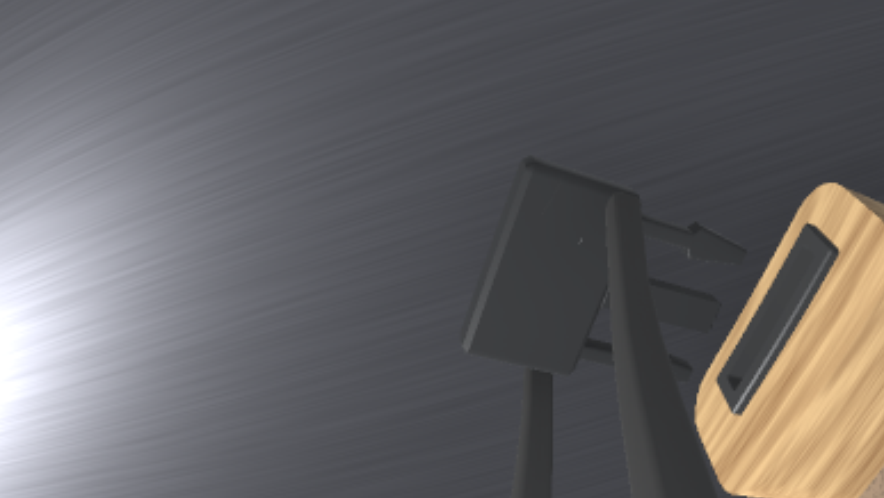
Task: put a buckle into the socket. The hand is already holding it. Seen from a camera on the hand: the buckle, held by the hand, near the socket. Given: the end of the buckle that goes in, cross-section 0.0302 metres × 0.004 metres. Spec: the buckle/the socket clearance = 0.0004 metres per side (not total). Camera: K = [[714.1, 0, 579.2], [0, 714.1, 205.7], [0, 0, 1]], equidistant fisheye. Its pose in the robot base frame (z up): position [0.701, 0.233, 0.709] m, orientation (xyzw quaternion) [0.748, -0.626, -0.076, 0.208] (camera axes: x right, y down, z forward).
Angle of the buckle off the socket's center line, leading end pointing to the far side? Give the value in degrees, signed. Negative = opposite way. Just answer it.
+1
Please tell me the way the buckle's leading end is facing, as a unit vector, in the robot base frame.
[-0.18, -0.98, -0.03]
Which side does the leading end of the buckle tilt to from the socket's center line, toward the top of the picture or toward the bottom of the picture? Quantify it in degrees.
1 deg up
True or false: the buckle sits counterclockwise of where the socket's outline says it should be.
True.
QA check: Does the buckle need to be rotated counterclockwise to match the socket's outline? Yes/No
No
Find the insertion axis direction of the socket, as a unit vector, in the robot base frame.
[-0.19, -0.98, 0.00]
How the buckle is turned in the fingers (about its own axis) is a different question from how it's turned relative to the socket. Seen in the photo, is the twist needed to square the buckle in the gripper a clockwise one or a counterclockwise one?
It's a clockwise twist.
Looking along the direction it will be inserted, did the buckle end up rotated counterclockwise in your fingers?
Yes
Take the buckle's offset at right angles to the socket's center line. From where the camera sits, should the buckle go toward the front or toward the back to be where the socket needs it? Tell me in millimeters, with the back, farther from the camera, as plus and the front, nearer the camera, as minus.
-2 mm
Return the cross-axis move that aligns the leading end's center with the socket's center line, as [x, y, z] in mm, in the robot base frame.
[2.5, -0.5, 1.0]
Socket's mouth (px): (769, 320)
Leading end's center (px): (712, 314)
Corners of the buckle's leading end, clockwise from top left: (738, 242), (747, 250), (686, 383), (679, 372)
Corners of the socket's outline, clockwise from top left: (804, 243), (815, 255), (734, 392), (726, 377)
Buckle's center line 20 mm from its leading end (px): (614, 288)
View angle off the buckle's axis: 59 deg
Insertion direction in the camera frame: [0.91, 0.30, 0.28]
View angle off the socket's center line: 56 deg
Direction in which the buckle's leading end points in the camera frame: [0.91, 0.28, 0.31]
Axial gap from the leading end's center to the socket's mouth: 11 mm
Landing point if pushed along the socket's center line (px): (760, 328)
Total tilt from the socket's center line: 2 deg
